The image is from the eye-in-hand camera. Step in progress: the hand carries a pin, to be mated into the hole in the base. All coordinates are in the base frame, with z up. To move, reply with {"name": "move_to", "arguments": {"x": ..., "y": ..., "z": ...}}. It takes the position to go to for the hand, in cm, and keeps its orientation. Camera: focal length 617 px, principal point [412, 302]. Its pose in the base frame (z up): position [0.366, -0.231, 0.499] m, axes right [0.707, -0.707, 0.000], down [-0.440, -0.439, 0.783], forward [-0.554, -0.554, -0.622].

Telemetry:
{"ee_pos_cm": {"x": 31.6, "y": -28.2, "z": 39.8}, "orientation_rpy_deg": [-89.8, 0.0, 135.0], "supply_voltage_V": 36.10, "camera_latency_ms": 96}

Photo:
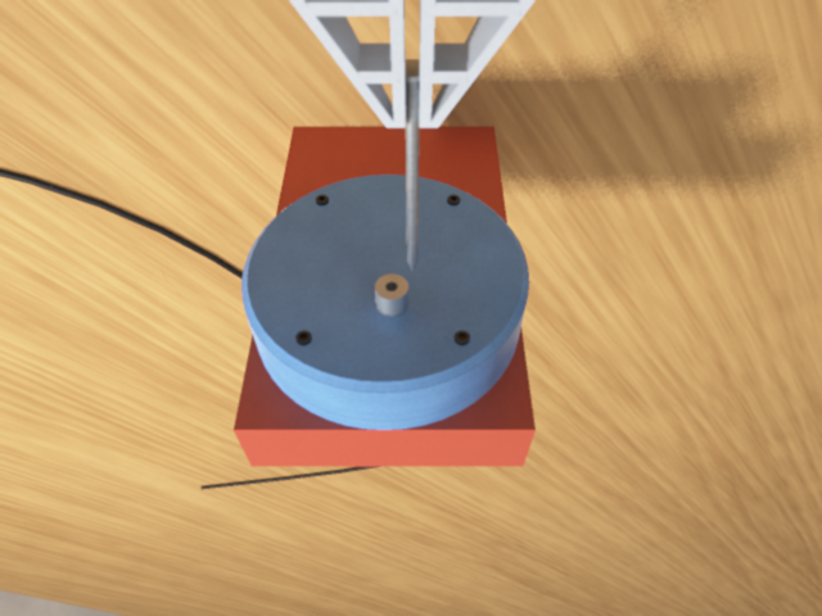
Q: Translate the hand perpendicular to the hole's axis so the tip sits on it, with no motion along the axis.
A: {"name": "move_to", "arguments": {"x": 31.2, "y": -27.8, "z": 39.8}}
